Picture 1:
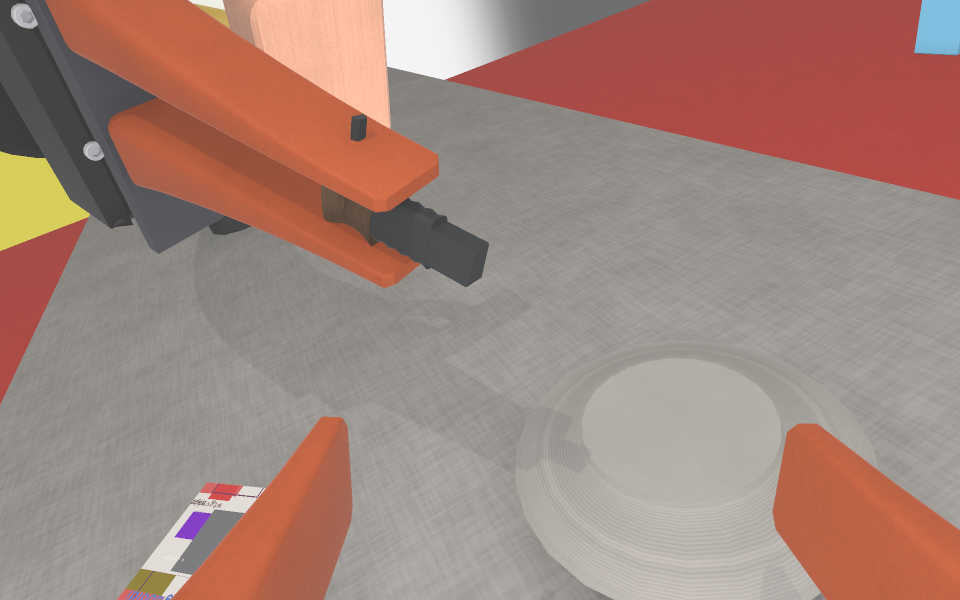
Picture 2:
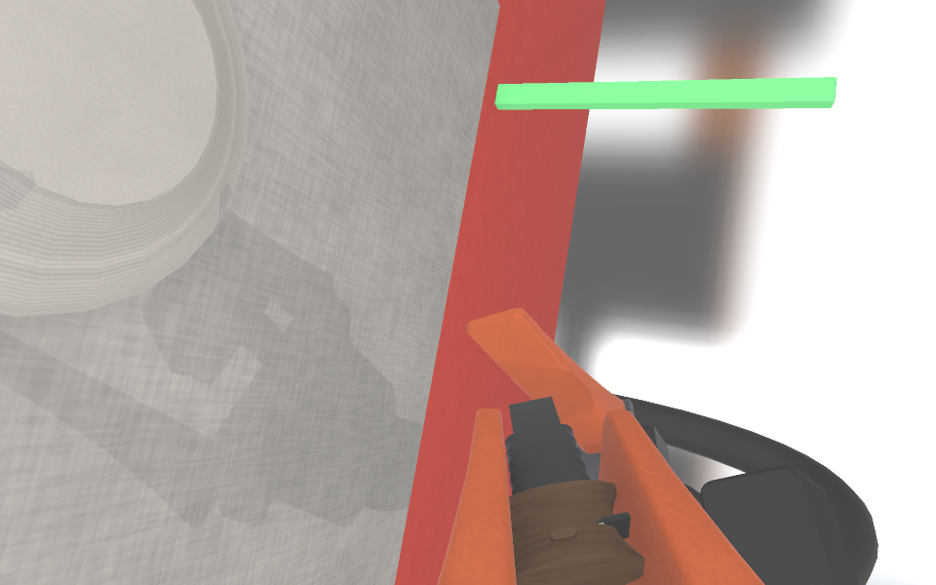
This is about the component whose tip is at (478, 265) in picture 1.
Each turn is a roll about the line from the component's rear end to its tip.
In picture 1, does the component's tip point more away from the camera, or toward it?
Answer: toward

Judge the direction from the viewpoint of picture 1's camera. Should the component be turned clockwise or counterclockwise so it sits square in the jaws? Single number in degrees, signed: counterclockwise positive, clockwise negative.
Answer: +12.8

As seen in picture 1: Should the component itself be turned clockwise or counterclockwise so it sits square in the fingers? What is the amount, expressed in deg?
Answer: counterclockwise, 12.8°
